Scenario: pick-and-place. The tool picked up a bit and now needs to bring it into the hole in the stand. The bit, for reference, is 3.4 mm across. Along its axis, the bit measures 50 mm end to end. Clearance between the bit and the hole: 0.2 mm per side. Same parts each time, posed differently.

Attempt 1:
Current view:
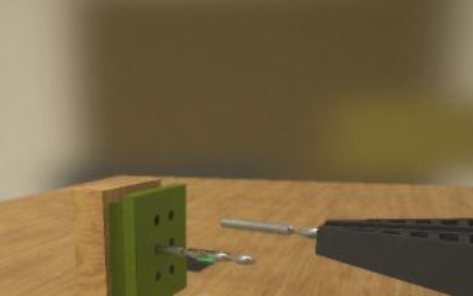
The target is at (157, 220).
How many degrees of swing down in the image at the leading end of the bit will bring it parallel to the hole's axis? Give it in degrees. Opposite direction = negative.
2

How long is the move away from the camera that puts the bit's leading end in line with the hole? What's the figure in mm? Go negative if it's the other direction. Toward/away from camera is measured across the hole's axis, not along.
7.5

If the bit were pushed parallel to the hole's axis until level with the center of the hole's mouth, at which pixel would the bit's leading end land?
(147, 215)

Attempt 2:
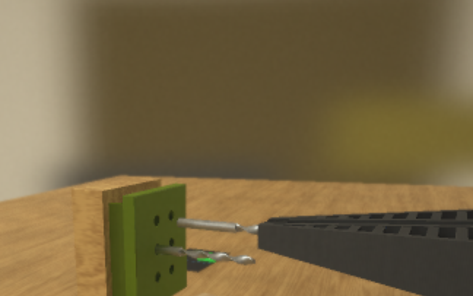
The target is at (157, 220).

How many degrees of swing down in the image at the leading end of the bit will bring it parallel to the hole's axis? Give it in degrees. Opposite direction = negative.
0

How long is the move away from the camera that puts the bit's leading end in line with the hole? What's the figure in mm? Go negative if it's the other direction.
0.0

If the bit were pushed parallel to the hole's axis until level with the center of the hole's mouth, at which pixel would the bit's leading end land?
(157, 220)

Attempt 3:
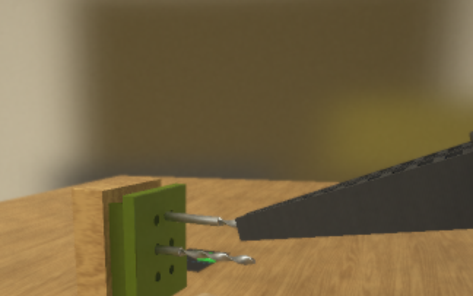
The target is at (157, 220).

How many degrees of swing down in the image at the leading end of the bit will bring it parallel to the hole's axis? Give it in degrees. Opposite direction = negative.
1

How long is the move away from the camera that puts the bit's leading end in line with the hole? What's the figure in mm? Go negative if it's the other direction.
-6.0

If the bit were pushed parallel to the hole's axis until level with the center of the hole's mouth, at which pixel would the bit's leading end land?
(165, 216)

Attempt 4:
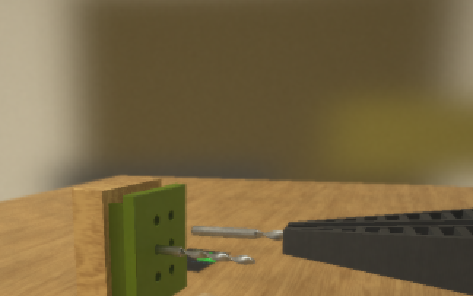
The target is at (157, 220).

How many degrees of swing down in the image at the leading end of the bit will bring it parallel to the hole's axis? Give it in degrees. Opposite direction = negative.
-2

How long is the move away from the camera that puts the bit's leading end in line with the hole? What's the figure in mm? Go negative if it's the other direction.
0.8

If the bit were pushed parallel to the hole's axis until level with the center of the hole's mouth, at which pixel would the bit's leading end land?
(155, 226)

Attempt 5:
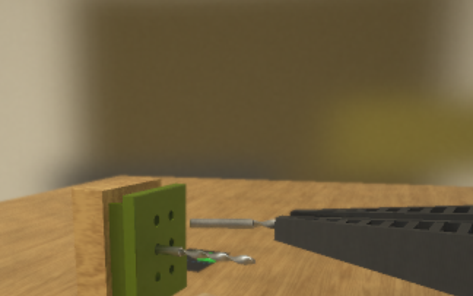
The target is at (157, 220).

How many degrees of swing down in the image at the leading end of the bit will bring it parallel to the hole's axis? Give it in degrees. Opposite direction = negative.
-5

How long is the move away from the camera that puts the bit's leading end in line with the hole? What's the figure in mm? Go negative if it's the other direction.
-2.7

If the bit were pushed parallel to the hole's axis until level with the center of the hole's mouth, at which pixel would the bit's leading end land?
(160, 220)

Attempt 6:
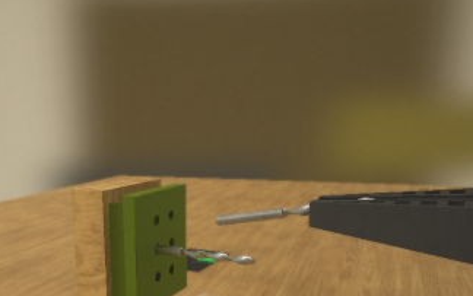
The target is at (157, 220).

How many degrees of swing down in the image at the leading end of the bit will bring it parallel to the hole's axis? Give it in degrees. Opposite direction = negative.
-12

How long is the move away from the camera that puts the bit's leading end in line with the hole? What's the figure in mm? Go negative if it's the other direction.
0.3

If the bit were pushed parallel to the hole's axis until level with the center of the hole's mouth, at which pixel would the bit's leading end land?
(157, 215)
